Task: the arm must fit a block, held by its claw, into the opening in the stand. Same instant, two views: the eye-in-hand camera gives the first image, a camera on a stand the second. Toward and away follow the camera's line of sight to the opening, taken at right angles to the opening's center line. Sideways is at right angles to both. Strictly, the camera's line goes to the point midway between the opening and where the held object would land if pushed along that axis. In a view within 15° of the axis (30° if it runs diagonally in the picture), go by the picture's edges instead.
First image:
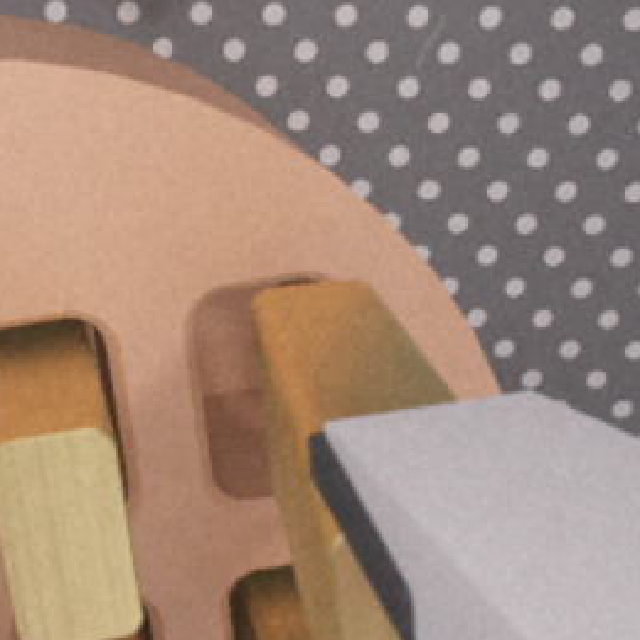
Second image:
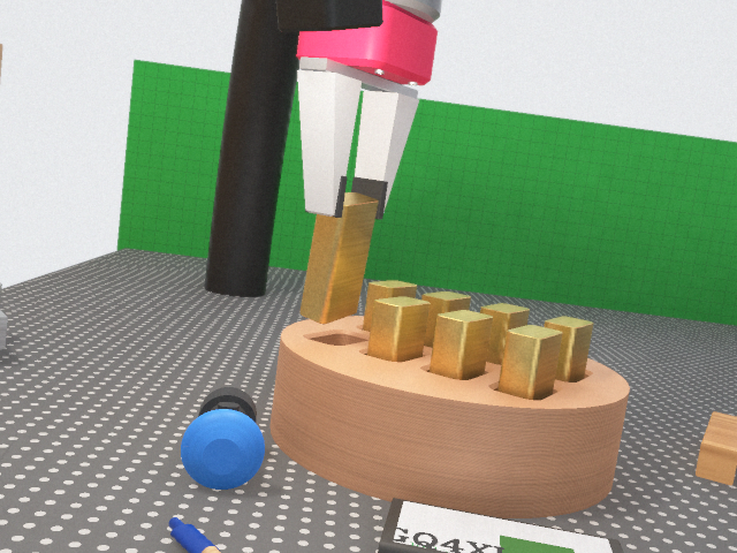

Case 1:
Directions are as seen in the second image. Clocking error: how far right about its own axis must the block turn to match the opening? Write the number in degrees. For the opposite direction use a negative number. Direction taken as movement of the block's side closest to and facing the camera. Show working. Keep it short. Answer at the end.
Across its leading end, its midline runs from [315, 307] to [341, 318]
Matched to the opening, that would run from [315, 307] to [341, 318]
So it's rolled about 0°
Answer: 0
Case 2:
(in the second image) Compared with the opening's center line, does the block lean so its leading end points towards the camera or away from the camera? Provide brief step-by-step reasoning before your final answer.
If it were straight, the block would be seen about 80° from end-on
It's seen about 69° from end-on
Its tail end leans 80 - 69 = 11° towards the camera, so its leading end points away from the camera
Answer: Away
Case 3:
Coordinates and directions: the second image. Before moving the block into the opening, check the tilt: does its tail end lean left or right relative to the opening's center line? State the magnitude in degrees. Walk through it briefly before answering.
Leading end at [328, 313]
50 mm back along its center line: [344, 229]
If it were straight, that would be at [339, 225]
The difference has a component of 5.0 px right
At about 1.81 px/mm, that's 5.0 / 1.81 = 2.8 mm
Its tail end leans asin(2.8 / 50) = 3° that way, so its leading end points left
Answer: 3 degrees right
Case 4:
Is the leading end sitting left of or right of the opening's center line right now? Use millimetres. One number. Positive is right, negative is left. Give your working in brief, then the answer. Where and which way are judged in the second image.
Leading end at [328, 313], opening at [339, 337]
Gap along the axis ≈ 13.9 mm
Pushed straight in, it lands at [325, 337]
Its miss has a component of 13.3 px left
Scale that way ≈ 1.75 px/mm
Offset = 13.3 / 1.75 = 7.6 mm
Answer: -7.6
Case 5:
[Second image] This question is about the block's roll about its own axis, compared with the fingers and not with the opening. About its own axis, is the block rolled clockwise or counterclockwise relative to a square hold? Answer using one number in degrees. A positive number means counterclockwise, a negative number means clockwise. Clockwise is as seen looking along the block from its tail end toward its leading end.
+1
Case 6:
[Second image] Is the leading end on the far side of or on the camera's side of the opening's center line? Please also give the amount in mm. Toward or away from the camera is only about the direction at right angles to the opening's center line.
4.6 mm to the camera's side
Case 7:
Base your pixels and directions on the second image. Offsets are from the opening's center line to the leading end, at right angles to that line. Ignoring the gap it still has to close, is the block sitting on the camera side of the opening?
Yes
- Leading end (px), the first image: [323, 393]
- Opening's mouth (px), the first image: [276, 398]
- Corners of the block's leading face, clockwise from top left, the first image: [246, 290], [376, 275], [400, 494], [274, 504]
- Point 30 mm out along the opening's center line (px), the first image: [341, 506]
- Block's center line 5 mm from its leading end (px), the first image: [329, 406]
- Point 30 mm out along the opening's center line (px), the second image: [345, 285]
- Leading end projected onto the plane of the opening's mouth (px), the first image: [294, 351]
